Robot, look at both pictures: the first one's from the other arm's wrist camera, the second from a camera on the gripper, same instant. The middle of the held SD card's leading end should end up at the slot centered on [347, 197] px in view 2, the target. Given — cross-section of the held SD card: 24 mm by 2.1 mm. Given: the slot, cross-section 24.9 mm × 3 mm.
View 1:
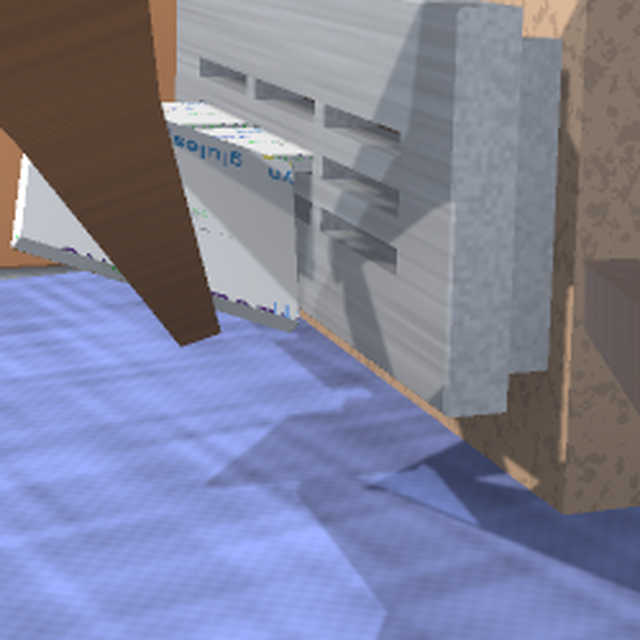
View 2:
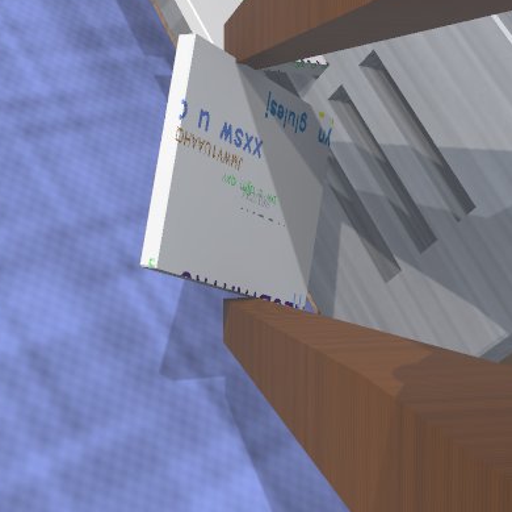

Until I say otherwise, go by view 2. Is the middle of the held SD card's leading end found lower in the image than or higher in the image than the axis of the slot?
Lower
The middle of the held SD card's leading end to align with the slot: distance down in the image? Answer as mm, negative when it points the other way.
-2
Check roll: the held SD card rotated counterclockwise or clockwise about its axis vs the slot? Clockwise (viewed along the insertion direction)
Clockwise
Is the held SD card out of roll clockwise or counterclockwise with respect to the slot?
Clockwise
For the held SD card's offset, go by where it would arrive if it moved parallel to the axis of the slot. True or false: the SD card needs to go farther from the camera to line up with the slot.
True
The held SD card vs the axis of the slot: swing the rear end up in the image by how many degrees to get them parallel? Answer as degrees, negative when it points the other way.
-12
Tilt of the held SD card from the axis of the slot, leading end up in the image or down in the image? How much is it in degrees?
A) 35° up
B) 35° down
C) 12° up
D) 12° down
D
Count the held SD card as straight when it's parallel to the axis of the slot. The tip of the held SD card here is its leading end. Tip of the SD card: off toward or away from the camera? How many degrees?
Away, 16°
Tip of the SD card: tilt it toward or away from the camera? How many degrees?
Toward, 16°
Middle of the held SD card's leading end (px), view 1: [292, 245]
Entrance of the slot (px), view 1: [356, 239]
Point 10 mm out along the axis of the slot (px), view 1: [274, 243]
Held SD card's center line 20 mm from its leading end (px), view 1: [129, 192]
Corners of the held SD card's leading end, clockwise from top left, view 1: [293, 164], [300, 322], [291, 333], [285, 175]
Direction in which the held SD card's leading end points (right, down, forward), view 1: [0.87, 0.32, 0.37]
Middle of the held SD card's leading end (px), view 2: [312, 214]
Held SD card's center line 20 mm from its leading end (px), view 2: [228, 176]
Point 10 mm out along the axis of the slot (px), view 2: [293, 197]
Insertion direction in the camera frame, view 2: [0.82, -0.02, 0.57]
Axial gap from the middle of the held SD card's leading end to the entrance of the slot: 9 mm
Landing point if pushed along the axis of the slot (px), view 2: [359, 213]
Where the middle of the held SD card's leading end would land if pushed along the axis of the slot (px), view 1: [365, 241]
